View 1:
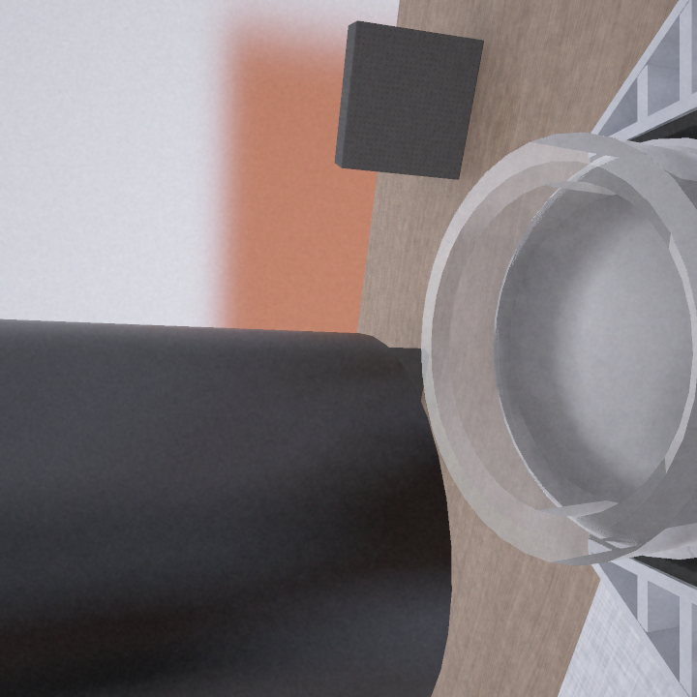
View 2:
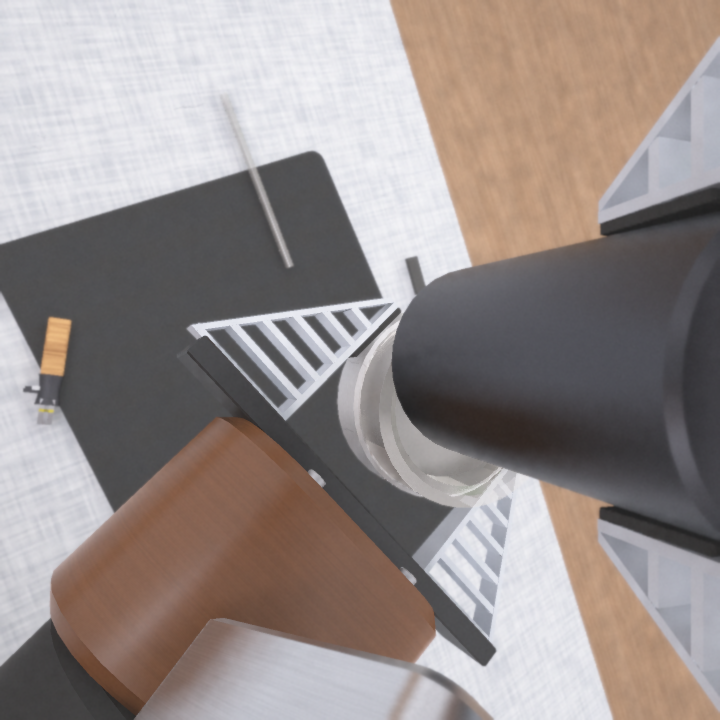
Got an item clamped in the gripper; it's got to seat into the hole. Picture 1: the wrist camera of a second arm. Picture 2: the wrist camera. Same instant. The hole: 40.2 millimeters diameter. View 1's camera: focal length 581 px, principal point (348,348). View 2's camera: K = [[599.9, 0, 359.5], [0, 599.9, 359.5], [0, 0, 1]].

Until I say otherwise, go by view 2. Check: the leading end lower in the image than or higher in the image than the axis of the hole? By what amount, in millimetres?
11.0 mm higher
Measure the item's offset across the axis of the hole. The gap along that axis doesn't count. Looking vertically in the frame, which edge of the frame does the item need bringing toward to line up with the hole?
The bottom edge
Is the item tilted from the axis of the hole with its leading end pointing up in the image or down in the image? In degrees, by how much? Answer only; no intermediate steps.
0 deg
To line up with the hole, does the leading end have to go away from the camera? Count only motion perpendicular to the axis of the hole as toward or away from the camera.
Yes
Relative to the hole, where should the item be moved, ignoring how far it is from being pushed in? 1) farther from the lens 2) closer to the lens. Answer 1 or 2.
1
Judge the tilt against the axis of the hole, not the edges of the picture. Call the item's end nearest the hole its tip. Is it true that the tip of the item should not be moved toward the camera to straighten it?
Yes
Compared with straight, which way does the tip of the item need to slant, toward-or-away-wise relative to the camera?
Away from the camera
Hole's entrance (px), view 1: (526,348)
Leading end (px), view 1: (354,516)
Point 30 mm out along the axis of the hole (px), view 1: (292,349)
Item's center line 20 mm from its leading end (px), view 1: (155,533)
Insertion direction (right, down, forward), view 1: [0.92, 0.00, 0.40]
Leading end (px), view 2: (476,360)
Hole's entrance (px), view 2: (472,409)
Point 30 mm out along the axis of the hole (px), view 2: (543,424)
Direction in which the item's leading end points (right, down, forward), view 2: [-0.35, -0.03, 0.94]
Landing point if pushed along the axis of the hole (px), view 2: (429,358)
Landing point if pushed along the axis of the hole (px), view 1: (528,493)
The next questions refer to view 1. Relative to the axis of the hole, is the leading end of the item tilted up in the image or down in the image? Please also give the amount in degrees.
2 deg down
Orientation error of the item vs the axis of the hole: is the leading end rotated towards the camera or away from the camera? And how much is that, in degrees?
2 deg towards
